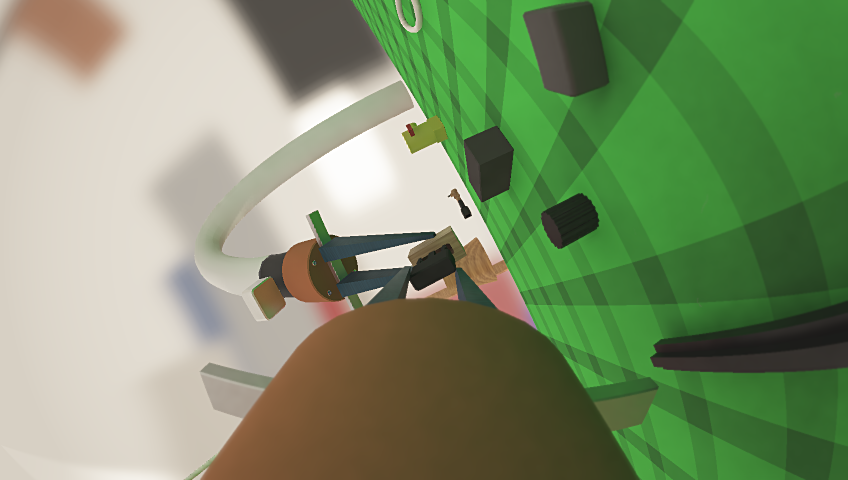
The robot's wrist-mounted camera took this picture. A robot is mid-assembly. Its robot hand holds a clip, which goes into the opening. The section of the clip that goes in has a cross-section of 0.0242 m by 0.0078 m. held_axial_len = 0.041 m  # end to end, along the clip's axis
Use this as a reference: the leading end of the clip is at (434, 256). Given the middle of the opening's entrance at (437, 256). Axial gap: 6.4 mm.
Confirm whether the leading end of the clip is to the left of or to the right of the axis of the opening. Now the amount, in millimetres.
2.2 mm left
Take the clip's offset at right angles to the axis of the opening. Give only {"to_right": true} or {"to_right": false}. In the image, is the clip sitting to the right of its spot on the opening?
{"to_right": false}
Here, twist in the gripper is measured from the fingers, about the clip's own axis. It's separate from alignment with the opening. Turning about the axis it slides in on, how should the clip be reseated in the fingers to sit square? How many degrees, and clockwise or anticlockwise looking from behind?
32 degrees clockwise
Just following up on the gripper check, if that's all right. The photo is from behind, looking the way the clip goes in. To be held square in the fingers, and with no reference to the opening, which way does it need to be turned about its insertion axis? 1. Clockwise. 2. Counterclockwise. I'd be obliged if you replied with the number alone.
1
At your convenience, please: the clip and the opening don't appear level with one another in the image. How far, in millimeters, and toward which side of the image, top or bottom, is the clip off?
Toward the top, 1.8 mm
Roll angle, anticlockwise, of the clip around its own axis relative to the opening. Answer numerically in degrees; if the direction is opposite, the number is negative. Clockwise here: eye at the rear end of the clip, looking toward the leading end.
-2
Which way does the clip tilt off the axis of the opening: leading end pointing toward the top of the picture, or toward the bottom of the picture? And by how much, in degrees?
1 degree up
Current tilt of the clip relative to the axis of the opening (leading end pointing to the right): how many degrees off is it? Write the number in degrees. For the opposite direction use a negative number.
1
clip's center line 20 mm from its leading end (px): (433, 264)
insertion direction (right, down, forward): [0.04, -0.20, 0.98]
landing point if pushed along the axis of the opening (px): (434, 254)
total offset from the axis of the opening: 2.8 mm
